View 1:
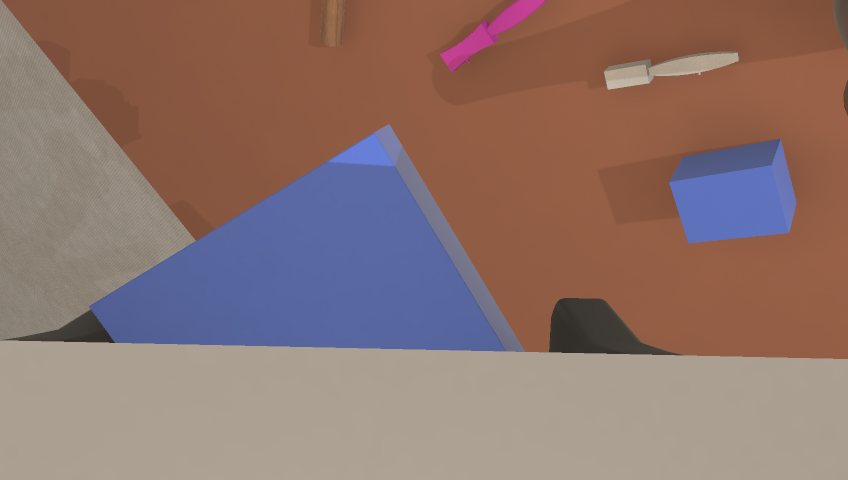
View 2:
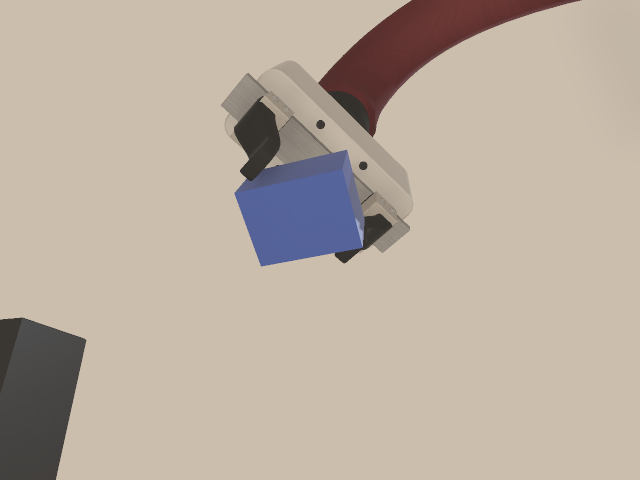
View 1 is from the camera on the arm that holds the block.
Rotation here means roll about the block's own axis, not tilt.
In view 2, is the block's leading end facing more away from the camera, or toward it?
toward

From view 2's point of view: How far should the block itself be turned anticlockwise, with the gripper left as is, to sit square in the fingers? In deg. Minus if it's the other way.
32

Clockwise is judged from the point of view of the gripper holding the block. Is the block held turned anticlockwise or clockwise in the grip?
anticlockwise

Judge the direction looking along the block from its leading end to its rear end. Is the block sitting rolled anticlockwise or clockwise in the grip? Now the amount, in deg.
32 degrees clockwise

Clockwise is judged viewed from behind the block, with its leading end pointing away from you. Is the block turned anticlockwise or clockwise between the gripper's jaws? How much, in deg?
32 degrees anticlockwise
